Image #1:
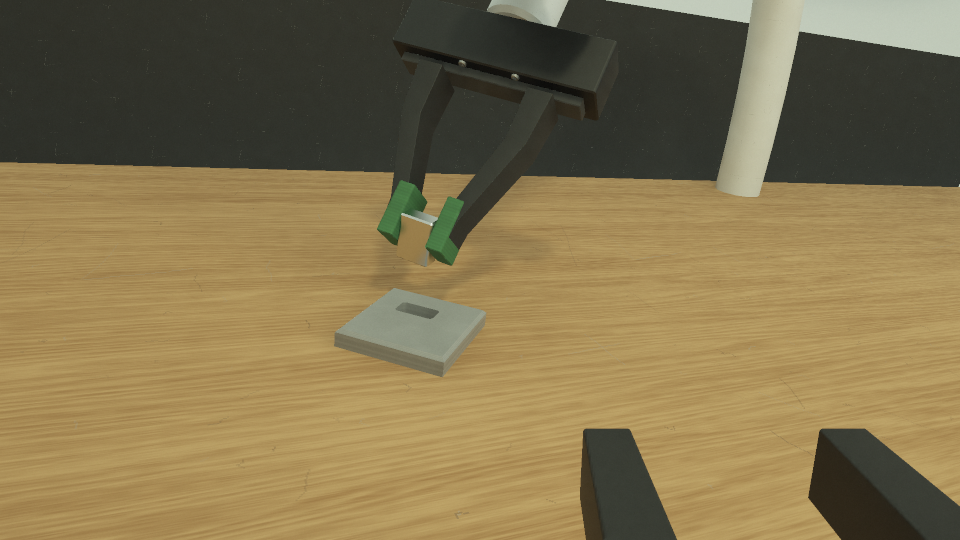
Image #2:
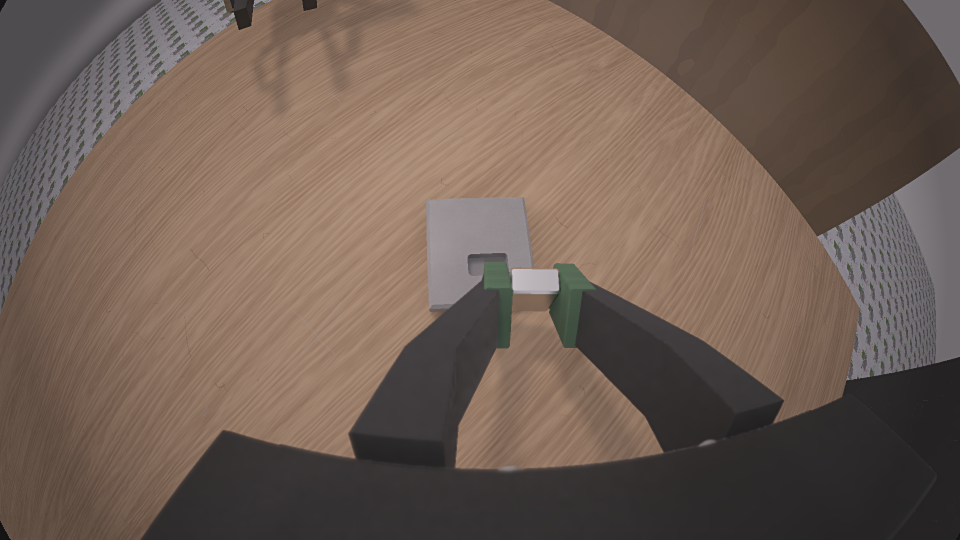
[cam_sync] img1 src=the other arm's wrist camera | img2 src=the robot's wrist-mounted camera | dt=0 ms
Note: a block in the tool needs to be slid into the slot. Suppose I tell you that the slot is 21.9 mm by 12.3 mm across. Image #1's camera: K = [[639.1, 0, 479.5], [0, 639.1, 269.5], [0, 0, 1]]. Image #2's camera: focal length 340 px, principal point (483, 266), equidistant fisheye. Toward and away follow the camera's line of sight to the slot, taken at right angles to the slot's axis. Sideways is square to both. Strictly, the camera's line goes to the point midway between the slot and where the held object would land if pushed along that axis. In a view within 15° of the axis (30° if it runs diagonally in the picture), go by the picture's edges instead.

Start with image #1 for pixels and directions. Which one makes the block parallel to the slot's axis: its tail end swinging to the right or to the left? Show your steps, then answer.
Leading end at (415, 259)
20 mm back along its center line: (419, 227)
If it were straight, that would be at (418, 226)
The difference has a component of 1.4 px to the right
At about 1.8 px/mm, that's 1.4 / 1.8 = 0.8 mm
Its tail end leans asin(0.8 / 20) = 2° that way, so its leading end points to the left
=> Left
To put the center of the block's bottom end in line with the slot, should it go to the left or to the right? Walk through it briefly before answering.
Leading end at (415, 259), slot at (417, 310)
Gap along the axis ≈ 18.6 mm
Pushed straight in, it lands at (412, 289)
Its miss has a component of 6.5 px to the left
Scale that way ≈ 1.79 px/mm
Offset = 6.5 / 1.79 = 3.6 mm
=> Right
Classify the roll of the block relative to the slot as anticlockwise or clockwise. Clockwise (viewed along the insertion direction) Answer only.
Clockwise
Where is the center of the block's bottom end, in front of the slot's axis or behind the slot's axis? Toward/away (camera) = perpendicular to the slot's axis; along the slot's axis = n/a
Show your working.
Image #1: leading end at (415, 259), slot at (417, 310)
Image #2: leading end at (526, 300), slot at (488, 264)
Let g be the gap along the axis, d the offset away from image #1's camera, and s the offset to the right in image #1
s ≈ -3.6 mm
In image #1 it looks 29.0 mm out along the axis: 0.91 g + 0.42 d = 29.0
In image #2 it looks -10.1 mm out along the axis: 0.34 g - 0.66 d - 0.67 s = -10.1
Solving: g = 18.7 mm, d = 28.6 mm
=> Behind
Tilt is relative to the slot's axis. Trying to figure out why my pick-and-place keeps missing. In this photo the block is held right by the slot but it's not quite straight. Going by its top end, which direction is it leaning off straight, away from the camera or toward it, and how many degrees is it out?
Toward the camera, 7°
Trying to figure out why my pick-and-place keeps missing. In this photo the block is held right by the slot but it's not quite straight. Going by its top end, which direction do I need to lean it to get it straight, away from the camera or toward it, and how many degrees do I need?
Away from the camera, 7°
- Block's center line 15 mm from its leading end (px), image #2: (531, 290)
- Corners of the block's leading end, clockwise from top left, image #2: (506, 291), (545, 291), (546, 309), (506, 309)
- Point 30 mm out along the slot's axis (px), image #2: (495, 243)
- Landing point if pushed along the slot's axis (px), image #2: (518, 308)
